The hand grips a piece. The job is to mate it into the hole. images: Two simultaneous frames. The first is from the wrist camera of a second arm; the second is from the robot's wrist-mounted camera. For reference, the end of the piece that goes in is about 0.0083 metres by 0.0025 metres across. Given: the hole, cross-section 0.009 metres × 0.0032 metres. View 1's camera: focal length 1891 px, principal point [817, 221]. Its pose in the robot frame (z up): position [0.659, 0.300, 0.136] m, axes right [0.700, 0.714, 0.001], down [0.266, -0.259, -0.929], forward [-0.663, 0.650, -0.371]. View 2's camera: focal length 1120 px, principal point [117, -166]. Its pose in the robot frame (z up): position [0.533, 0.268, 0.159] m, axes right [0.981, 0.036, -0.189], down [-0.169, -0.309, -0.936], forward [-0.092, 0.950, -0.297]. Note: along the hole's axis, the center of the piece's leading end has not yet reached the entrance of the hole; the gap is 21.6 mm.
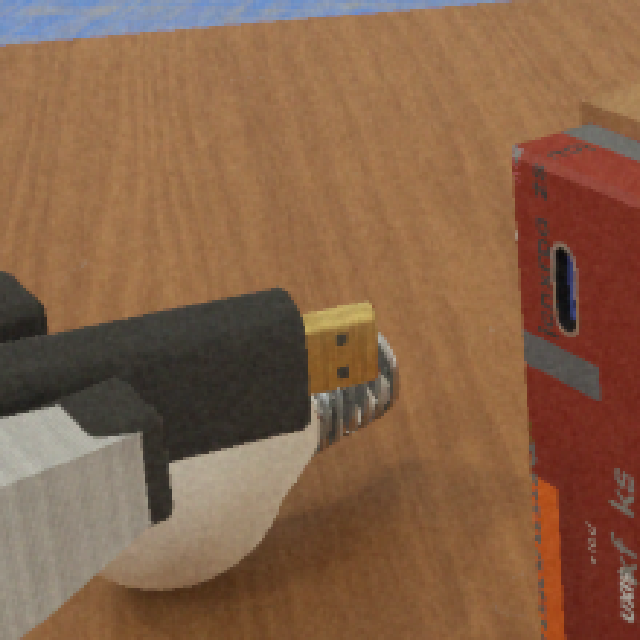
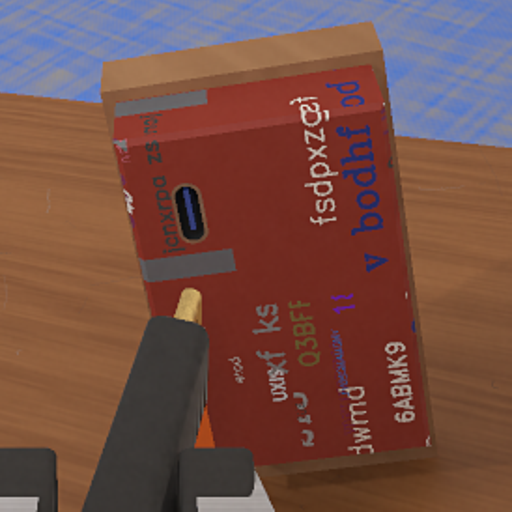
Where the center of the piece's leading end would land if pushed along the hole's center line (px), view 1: [564, 274]
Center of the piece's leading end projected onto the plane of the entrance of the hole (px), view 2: [187, 203]
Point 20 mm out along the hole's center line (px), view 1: [391, 351]
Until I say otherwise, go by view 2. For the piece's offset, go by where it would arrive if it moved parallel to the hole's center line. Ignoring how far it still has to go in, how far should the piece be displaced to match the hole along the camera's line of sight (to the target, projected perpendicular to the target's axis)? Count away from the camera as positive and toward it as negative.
+1.6 mm
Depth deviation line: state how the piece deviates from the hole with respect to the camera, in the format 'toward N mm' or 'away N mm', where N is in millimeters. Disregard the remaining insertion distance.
toward 1.6 mm
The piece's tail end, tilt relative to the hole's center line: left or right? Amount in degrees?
Left, 14°
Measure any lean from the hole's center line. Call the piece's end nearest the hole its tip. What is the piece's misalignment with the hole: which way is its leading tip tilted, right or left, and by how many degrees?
Right, 14 degrees
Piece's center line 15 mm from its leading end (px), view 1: [207, 377]
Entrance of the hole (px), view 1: [565, 290]
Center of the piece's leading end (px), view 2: [191, 314]
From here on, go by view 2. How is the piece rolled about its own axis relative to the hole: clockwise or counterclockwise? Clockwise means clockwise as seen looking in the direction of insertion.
Clockwise
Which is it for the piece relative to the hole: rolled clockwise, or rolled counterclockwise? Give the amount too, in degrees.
Clockwise, 11°
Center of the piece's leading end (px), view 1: [374, 340]
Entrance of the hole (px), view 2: [189, 213]
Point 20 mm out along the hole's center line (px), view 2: [193, 315]
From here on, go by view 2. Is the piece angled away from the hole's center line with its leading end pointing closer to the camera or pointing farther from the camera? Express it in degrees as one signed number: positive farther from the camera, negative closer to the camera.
-2
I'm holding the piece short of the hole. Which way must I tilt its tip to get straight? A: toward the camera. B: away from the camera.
B
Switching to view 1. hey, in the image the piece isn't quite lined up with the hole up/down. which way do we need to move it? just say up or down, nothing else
down
